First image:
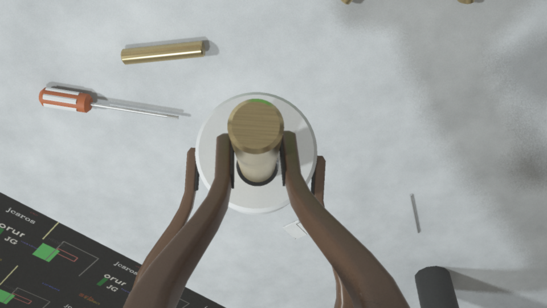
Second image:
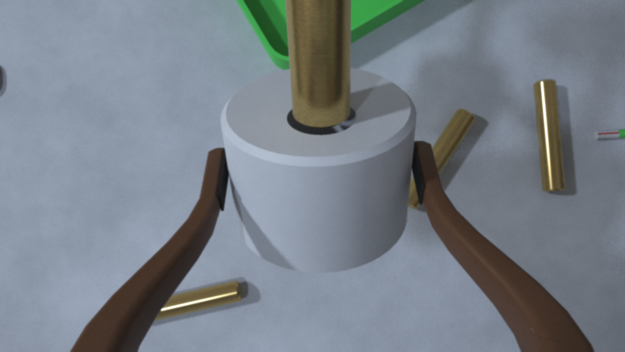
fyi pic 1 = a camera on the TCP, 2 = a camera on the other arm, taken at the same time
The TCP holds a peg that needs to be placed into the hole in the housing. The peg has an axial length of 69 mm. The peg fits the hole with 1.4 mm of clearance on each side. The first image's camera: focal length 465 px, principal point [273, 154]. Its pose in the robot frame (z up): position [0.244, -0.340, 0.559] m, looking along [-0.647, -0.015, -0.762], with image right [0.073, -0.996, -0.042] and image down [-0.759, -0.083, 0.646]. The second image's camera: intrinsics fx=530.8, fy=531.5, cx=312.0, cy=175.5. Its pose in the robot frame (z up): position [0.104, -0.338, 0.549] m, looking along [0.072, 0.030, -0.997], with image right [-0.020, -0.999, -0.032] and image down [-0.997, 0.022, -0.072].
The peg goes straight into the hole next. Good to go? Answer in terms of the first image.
Yes. It's lined up and straight, so slide it straight in.
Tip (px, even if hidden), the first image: [257, 165]
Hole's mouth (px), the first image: [257, 165]
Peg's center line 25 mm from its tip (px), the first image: [257, 154]
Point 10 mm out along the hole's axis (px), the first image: [257, 161]
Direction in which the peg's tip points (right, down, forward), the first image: [-0.03, 0.16, 0.99]
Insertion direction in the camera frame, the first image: [-0.03, 0.16, 0.99]
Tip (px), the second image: [321, 115]
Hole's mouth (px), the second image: [321, 116]
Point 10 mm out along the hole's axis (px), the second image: [320, 76]
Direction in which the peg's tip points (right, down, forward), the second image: [0.04, 0.80, 0.59]
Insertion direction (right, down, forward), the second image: [0.04, 0.80, 0.59]
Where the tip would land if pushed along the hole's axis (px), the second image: [321, 116]
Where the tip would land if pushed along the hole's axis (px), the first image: [257, 165]
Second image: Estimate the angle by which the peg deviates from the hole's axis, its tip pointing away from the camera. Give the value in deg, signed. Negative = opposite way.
0
